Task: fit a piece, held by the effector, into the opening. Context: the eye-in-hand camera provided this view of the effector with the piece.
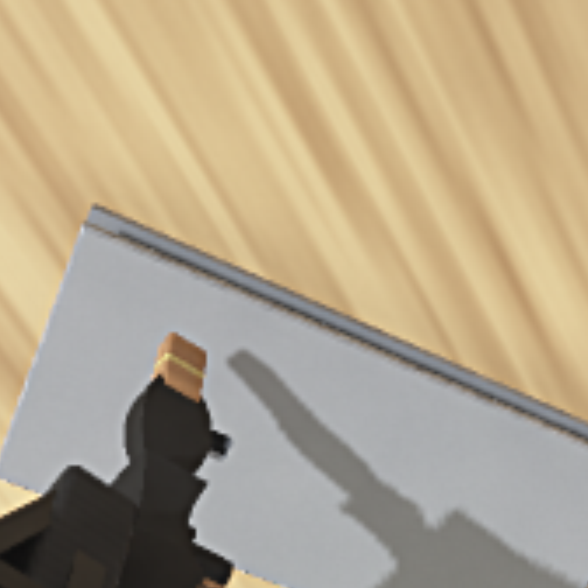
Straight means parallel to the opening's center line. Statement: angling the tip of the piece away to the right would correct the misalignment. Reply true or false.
true

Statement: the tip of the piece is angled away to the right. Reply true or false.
false

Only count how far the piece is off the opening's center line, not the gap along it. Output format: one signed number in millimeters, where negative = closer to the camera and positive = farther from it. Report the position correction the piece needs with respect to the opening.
14.4

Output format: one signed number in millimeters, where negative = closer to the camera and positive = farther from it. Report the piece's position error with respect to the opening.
-14.4

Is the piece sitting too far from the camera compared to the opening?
No

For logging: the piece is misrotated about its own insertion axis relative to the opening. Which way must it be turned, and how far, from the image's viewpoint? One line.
counterclockwise 15 degrees

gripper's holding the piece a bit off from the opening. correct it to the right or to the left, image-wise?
to the right

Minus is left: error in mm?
-5.2 mm

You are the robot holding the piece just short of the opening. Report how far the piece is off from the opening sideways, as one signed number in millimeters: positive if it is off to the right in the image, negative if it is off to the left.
-5.2 mm

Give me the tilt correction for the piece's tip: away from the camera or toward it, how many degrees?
Away from the camera, 14°

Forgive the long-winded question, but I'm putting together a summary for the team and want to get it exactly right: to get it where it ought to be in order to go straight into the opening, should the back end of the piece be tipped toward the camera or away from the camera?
Toward
